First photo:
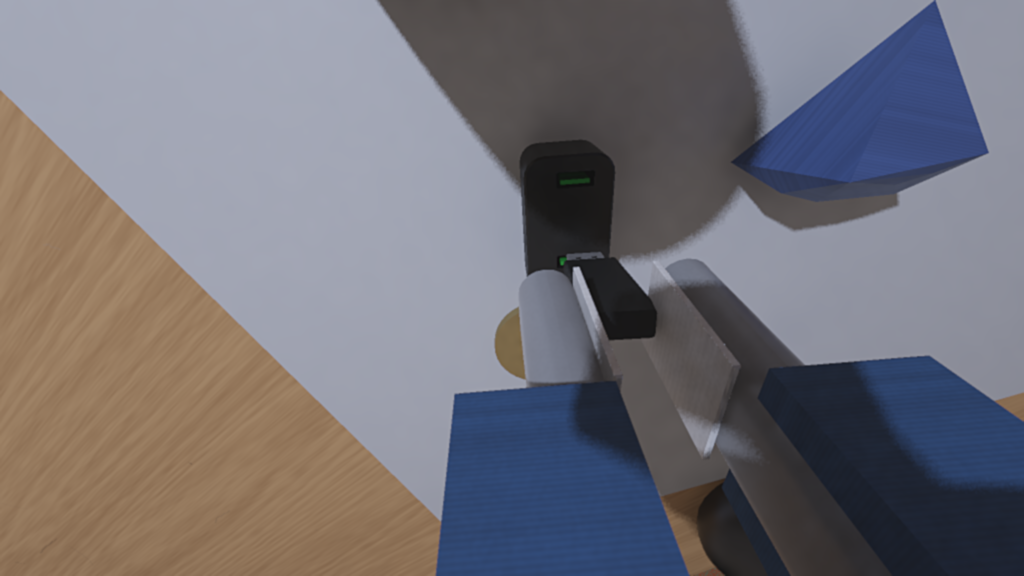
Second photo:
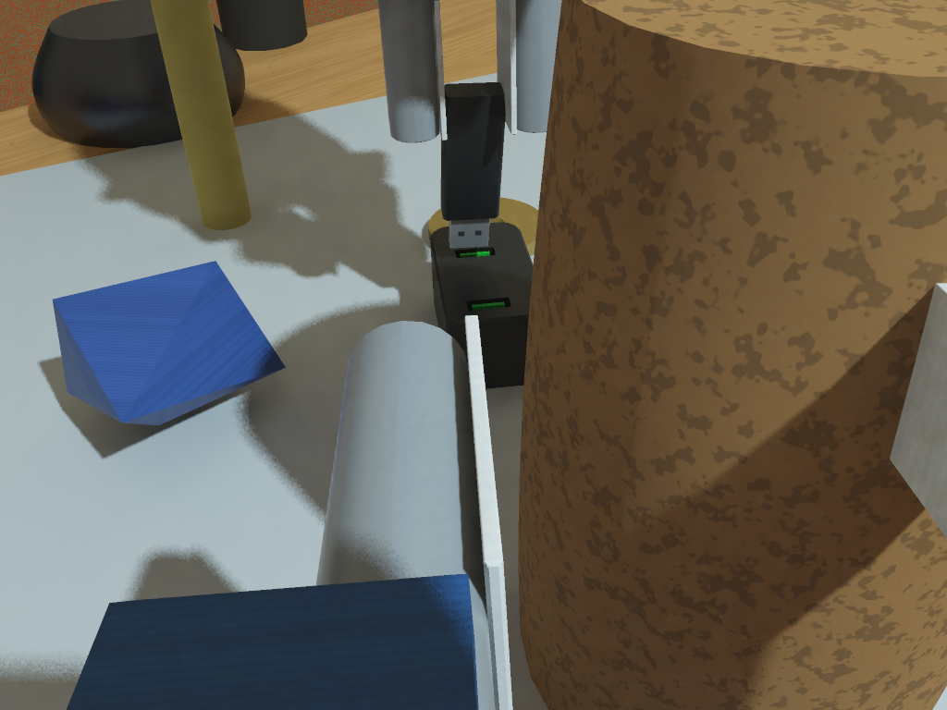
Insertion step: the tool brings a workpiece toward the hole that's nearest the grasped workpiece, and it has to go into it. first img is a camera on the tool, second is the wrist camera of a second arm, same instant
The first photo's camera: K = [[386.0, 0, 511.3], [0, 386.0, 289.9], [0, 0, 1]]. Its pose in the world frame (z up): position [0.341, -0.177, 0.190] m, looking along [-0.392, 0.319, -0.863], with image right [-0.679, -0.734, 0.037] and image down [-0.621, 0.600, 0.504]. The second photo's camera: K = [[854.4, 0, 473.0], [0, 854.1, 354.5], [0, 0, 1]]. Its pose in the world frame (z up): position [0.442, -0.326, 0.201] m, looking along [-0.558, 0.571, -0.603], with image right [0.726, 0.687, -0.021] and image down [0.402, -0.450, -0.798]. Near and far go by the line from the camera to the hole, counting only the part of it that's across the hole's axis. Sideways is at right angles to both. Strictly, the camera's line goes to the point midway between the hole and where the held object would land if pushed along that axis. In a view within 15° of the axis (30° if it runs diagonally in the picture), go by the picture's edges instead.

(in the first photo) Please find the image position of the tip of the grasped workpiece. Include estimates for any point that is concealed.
[583, 259]
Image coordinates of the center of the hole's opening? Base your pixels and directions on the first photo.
[574, 261]
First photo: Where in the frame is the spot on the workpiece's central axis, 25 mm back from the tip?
[597, 283]
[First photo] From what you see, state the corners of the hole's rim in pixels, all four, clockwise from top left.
[556, 256], [591, 253], [590, 266], [556, 268]
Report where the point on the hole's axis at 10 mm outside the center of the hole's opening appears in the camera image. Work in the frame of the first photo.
[579, 273]
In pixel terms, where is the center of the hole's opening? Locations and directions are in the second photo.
[475, 252]
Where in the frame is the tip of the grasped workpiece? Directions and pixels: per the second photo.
[468, 243]
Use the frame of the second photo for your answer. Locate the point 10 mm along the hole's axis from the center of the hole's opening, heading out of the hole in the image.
[474, 224]
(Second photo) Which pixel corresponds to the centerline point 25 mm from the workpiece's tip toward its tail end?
[470, 175]
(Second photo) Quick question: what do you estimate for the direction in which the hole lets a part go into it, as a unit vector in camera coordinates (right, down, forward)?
[0.02, 0.80, 0.60]
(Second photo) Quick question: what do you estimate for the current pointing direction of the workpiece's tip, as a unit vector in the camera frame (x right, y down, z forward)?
[-0.03, 0.70, 0.72]
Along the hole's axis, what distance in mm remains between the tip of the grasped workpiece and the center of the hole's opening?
5.4 mm
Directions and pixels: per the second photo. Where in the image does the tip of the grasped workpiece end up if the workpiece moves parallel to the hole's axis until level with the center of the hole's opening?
[468, 258]
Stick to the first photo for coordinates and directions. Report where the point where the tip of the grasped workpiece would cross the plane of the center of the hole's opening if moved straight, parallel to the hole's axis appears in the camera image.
[580, 252]
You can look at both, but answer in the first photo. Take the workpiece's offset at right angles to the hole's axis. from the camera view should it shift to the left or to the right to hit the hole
to the left
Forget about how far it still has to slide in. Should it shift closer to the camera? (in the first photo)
No
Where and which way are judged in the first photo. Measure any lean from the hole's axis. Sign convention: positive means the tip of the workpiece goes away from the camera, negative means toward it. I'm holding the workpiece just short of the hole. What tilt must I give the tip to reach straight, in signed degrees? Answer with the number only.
-9
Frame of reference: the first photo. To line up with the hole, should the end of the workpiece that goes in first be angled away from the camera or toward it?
toward
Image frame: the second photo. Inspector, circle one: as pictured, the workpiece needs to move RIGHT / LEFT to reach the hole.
Right
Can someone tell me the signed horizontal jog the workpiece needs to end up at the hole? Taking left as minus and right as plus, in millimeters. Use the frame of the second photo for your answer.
+2.0 mm
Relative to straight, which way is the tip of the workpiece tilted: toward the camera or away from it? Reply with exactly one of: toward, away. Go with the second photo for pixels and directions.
away
